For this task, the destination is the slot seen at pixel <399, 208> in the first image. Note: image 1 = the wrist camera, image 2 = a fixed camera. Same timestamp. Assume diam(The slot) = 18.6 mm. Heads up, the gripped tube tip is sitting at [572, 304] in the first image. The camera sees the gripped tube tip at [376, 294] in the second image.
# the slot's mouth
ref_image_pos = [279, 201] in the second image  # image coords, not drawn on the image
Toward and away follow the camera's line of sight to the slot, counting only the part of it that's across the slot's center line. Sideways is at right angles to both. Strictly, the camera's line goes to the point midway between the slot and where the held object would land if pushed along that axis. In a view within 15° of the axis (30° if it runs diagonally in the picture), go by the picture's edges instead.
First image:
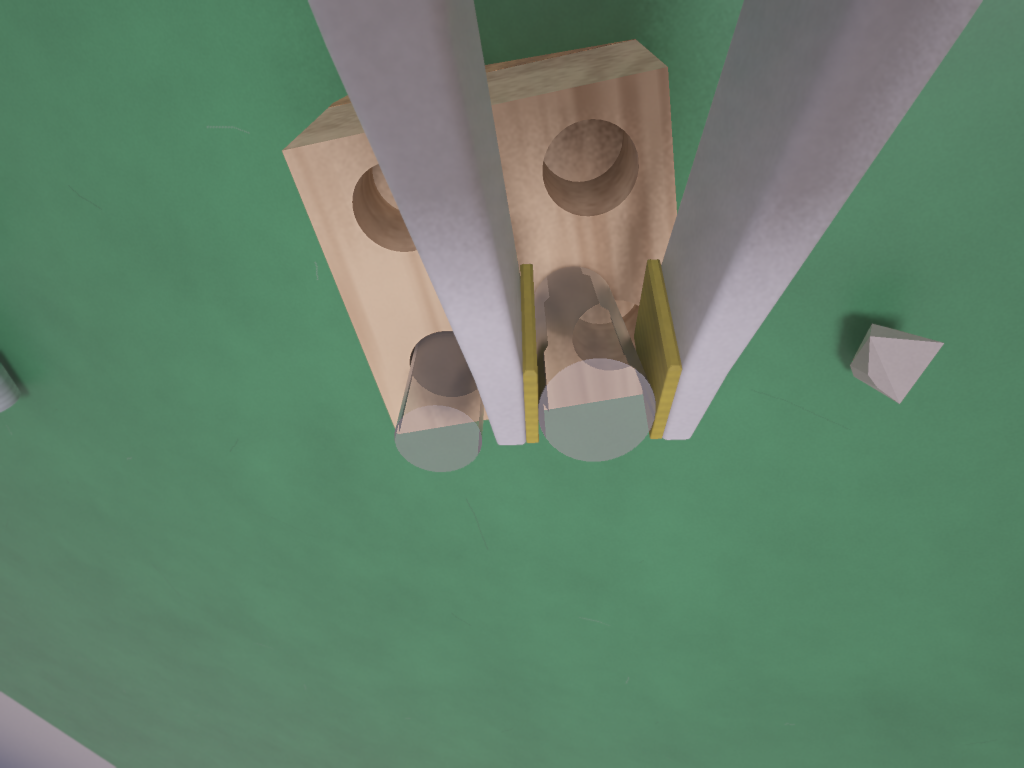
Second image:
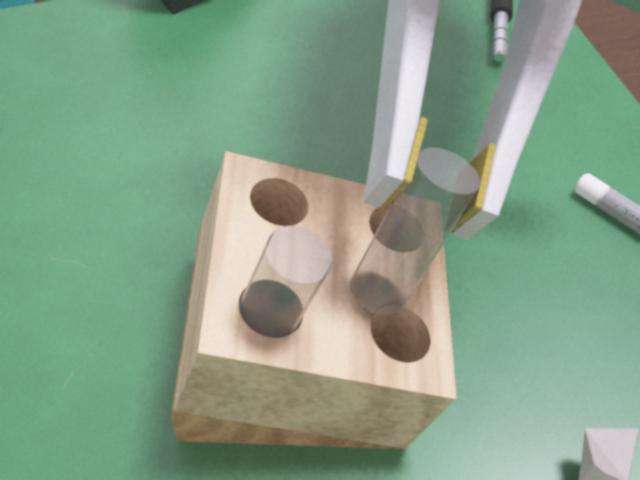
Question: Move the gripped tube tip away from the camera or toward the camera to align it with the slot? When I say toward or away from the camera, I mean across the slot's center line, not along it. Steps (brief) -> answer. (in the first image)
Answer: The first image: tip at [572, 304], slot at [399, 208]
The second image: tip at [376, 294], slot at [279, 201]
Let g be the gap along the axis, d the offset away from the first image's camera, and s the offset to the right in the first image
s ≈ 37.3 mm
In the first image it looks 2.7 mm out along the axis: 0.38 g + 0.86 d - 0.34 s = 2.7
In the second image it looks -13.1 mm out along the axis: 0.67 g - 0.75 d - 0.03 s = -13.1
Solving: g = 1.4 mm, d = 17.3 mm
Answer: toward
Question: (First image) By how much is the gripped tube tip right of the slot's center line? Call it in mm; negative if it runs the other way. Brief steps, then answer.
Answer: Tip at [572, 304], slot at [399, 208]
Gap along the axis ≈ 1.4 mm
Pushed straight in, it lands at [572, 301]
Its miss has a component of 178.8 px right
Scale that way ≈ 4.8 px/mm
Offset = 178.8 / 4.8 = 37.3 mm
Answer: +37.3
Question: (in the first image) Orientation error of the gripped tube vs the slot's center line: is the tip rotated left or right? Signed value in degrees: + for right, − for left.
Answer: +1
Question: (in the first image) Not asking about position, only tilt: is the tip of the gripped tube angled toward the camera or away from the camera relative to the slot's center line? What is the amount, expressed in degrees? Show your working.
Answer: If it were straight, the gripped tube would be seen about 29° from end-on
It's seen about 20° from end-on
Its tail end leans 29 - 20 = 9° toward the camera, so its tip points away from the camera
Answer: away, 9°
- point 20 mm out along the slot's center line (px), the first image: [382, 249]
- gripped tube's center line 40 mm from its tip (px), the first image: [591, 386]
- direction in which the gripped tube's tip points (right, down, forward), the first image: [0.00, -0.43, 0.90]
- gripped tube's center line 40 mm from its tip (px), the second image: [434, 194]
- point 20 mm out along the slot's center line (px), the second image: [298, 158]
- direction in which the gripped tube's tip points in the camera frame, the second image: [-0.33, 0.69, 0.64]
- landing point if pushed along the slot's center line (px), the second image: [374, 296]
